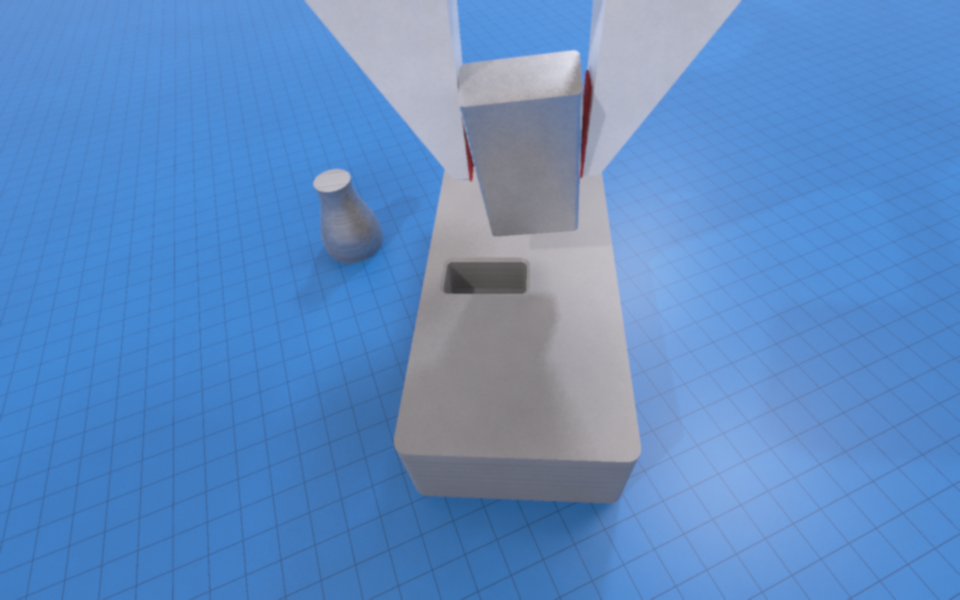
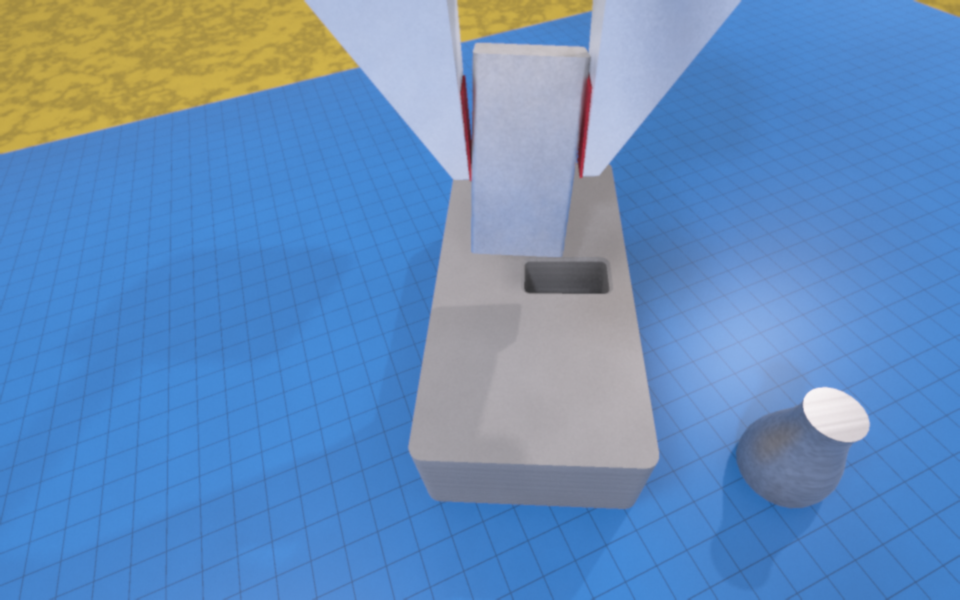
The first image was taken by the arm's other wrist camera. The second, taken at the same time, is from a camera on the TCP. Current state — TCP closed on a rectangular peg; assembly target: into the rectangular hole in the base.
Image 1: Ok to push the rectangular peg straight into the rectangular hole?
No. Tilt the rectangular peg's rear end 5° to the right and 14° away from the viewer, pivoting on its lower end. Shift the rectangular peg 15.7 mm to the left and 5.1 mm toward the viewer. Then slide it straight in.

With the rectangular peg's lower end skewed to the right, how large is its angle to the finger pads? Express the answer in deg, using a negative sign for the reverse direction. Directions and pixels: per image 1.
5
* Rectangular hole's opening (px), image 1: [485, 275]
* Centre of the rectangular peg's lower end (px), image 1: [533, 215]
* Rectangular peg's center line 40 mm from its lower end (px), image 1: [522, 114]
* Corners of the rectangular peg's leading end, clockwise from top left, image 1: [491, 201], [575, 194], [578, 230], [491, 236]
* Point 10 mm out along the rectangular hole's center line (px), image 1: [483, 253]
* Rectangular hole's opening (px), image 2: [566, 275]
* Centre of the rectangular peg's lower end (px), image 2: [516, 243]
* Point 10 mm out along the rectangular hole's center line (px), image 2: [568, 253]
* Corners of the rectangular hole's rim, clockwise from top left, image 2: [524, 259], [606, 259], [610, 292], [524, 291]
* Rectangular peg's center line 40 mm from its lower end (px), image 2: [527, 95]
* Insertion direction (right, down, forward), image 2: [0.06, 0.63, 0.77]
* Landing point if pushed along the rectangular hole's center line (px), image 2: [517, 289]
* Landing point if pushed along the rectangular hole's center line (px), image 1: [533, 261]

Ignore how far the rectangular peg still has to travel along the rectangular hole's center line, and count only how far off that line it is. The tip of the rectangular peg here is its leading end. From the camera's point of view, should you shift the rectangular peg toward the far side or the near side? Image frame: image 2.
The far side

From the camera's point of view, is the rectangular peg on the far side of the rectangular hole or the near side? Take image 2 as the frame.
The near side
